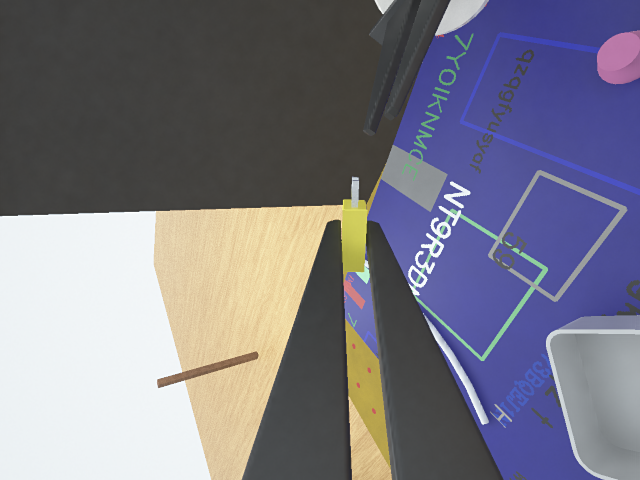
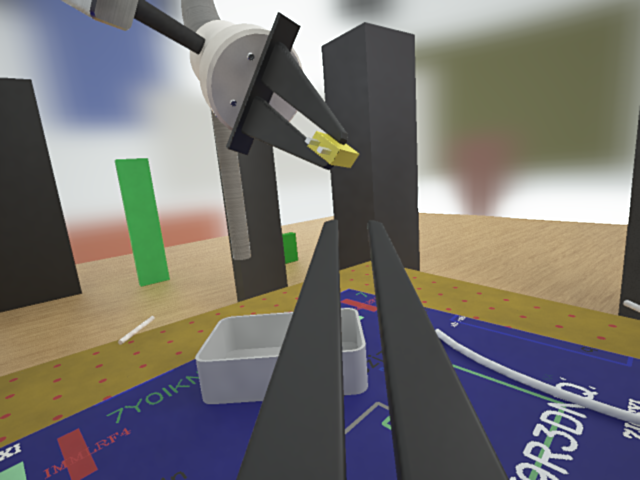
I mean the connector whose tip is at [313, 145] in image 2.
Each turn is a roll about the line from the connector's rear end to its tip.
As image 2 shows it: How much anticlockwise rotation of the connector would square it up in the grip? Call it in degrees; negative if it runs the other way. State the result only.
4.0
